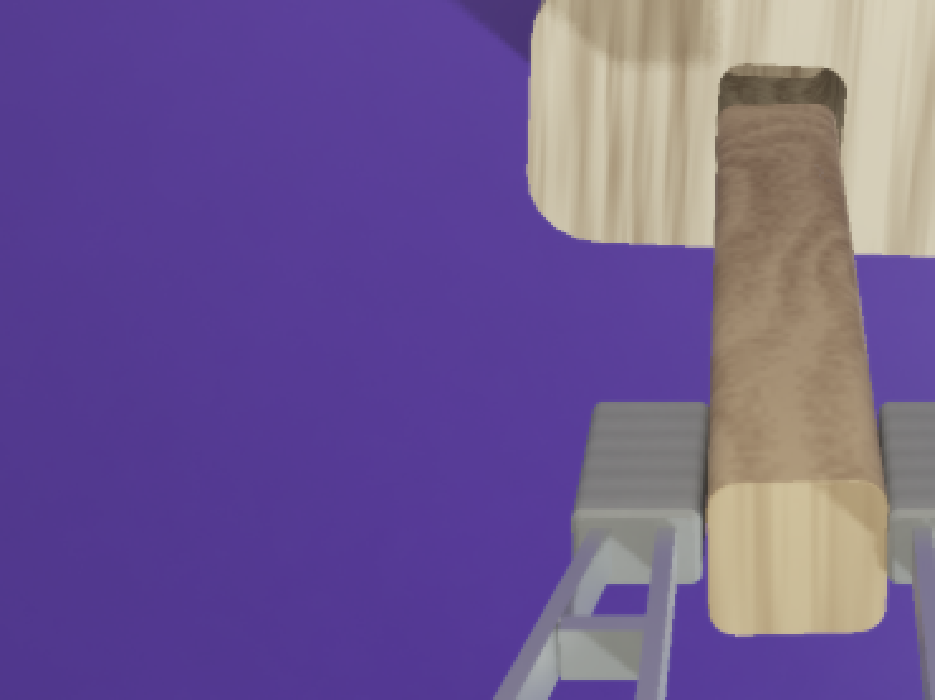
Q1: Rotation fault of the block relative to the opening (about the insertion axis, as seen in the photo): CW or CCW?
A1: CCW
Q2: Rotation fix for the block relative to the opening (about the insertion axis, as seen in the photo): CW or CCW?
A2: CW
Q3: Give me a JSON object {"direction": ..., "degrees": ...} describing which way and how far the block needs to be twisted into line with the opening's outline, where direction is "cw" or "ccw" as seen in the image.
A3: {"direction": "cw", "degrees": 4.0}
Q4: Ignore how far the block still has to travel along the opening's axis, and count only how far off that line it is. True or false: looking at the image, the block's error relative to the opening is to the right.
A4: False
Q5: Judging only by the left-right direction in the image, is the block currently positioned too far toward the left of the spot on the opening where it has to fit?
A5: Yes
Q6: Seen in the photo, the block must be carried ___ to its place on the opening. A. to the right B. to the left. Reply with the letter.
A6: A
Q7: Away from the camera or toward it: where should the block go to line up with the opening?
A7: Away from it
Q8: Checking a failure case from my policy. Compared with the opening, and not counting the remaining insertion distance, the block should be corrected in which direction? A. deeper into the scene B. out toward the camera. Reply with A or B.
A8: A
